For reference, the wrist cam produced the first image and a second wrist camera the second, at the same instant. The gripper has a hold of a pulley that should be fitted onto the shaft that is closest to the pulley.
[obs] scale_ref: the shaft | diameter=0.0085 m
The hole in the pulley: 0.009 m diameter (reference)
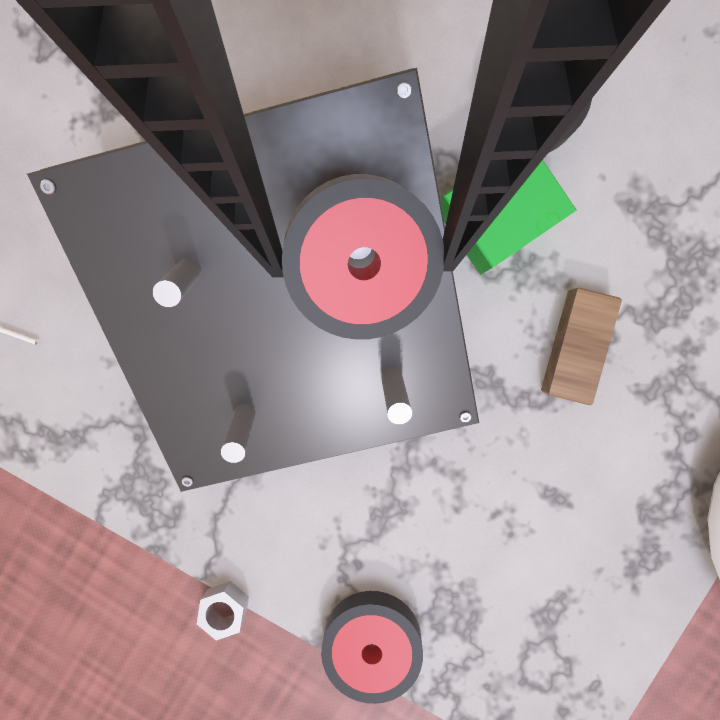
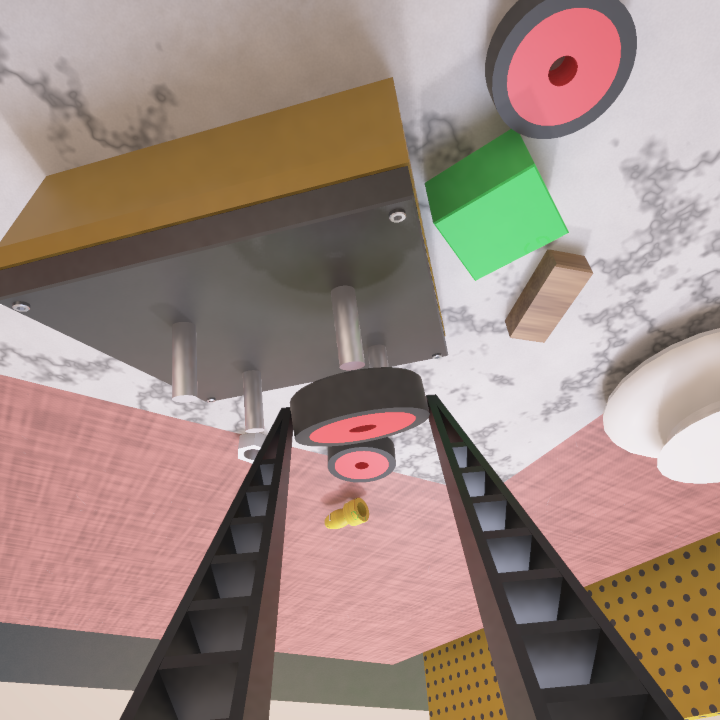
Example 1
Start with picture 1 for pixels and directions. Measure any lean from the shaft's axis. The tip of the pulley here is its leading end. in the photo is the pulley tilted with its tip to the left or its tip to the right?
left
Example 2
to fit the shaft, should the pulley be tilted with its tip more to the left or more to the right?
right
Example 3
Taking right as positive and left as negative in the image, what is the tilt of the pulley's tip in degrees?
-3.1°
